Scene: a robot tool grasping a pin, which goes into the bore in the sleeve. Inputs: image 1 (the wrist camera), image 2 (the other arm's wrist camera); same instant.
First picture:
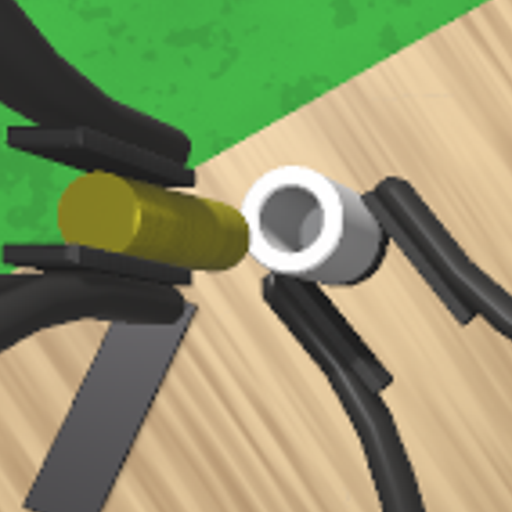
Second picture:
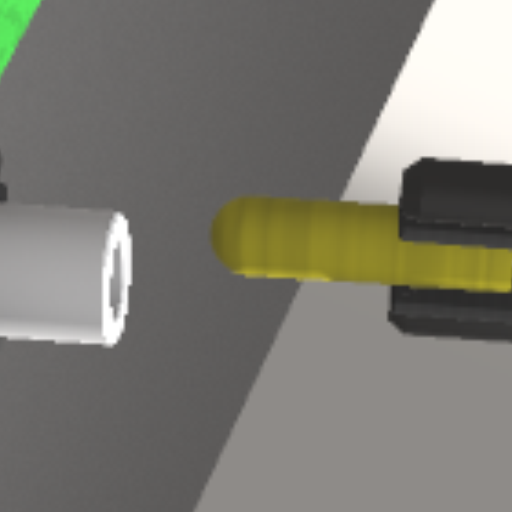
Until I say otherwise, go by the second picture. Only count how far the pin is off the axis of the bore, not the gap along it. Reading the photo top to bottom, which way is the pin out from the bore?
Toward the top

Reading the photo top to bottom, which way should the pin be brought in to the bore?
Toward the bottom

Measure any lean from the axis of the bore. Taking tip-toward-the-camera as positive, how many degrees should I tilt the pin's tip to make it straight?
3.4 degrees

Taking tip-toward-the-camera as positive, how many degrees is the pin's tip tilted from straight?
-3.4 degrees
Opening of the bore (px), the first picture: [290, 219]
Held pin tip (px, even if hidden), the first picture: [228, 239]
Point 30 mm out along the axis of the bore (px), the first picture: [195, 184]
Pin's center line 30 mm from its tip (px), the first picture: [122, 219]
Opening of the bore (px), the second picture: [118, 279]
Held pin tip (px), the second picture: [211, 233]
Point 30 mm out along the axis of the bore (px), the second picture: [374, 298]
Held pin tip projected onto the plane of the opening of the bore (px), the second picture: [122, 226]
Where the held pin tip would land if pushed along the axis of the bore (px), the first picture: [258, 248]

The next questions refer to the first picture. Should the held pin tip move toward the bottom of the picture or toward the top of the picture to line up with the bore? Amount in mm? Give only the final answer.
Up, 5.3 mm

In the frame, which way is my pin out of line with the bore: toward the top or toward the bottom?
bottom
